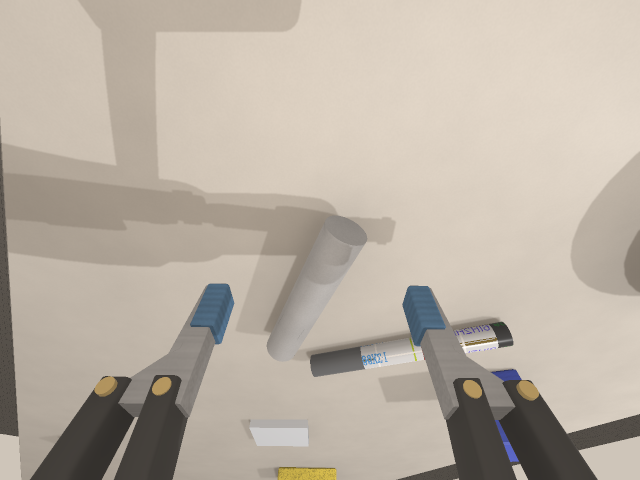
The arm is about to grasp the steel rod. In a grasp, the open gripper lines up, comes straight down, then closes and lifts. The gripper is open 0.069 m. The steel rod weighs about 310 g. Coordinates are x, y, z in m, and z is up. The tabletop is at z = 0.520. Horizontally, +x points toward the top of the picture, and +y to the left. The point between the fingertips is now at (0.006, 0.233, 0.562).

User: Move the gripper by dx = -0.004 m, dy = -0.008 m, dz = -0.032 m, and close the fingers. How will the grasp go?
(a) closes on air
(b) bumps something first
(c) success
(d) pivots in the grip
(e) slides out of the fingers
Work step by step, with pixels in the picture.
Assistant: Open fingertips: (265, 250) and (402, 251)
Their height above the table: 0.010 m
Way in: clear.
The fingers overlap it by 0.012 m from their tips.
Width at the pads: 0.026 m
Once gripped, the pads press on it about 10° from head-on.
Weight: about 310 g
Center of mass: (307, 299), 0.040 m horizontally from the middle of where it's gripped
That's more twist than the pads can resist.
Answer: d
